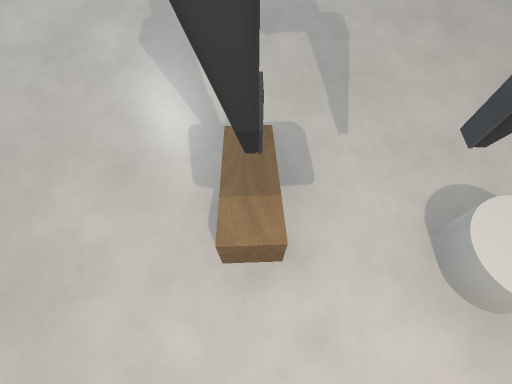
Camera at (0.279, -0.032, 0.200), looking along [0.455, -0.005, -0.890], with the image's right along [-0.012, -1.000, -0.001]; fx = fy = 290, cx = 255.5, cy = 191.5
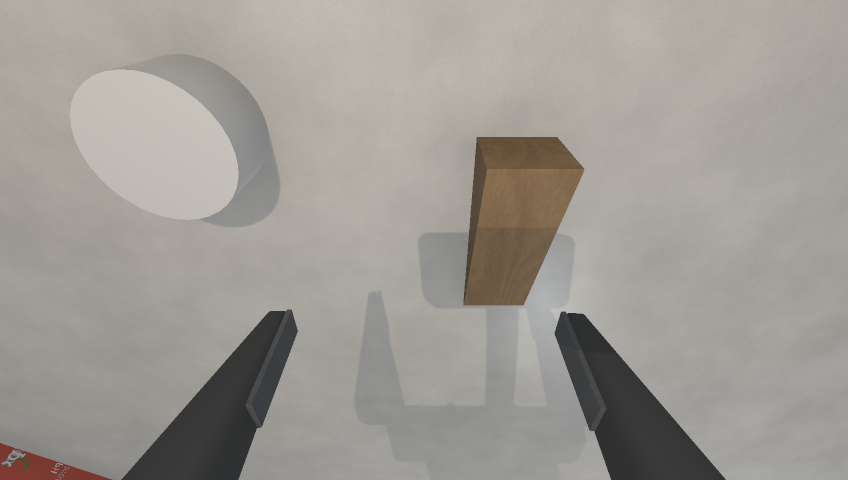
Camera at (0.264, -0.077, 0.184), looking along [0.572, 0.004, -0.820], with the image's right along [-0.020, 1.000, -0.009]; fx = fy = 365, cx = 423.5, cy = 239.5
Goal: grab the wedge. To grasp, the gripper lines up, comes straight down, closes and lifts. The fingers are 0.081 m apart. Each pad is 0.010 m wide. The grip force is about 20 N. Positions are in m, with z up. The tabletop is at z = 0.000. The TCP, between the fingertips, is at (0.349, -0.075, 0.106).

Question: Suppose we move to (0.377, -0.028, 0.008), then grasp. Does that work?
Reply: Yes

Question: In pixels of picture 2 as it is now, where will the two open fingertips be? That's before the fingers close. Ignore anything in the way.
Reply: (437, 228) and (578, 229)

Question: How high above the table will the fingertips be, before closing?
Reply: 0.008 m

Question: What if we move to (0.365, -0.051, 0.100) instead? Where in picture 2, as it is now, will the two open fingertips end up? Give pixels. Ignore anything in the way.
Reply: (379, 339) and (612, 341)

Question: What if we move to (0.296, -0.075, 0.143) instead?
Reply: (153, 259) and (716, 263)

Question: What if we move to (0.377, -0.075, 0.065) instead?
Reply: (334, 294) and (516, 296)

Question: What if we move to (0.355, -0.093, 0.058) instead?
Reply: (290, 244) and (480, 246)

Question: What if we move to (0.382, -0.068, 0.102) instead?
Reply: (335, 374) and (554, 376)

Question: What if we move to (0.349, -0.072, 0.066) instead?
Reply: (333, 245) and (536, 246)

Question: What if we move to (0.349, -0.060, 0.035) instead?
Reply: (373, 206) and (545, 207)

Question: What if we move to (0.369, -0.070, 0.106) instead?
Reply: (320, 360) and (558, 362)
